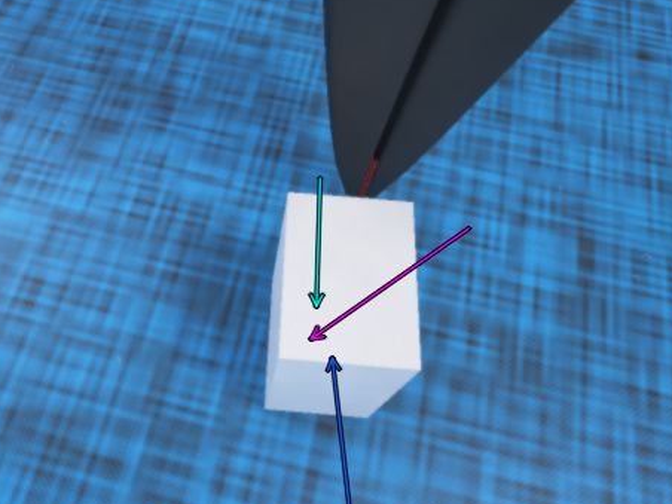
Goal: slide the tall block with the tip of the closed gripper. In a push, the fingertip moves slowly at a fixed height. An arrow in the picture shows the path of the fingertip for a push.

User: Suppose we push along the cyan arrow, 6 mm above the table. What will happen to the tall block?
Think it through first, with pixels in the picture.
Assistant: The push goes from [320, 177] to [316, 306].
In the picture, it goes mostly down.
The center of mass is at [331, 315]. Projected to the push's height, it's at [319, 340].
The push's line passes through the center of mass.
Pushing down, through the center of mass, slides it with almost no turn.
Answer: It slides along with almost no turn.
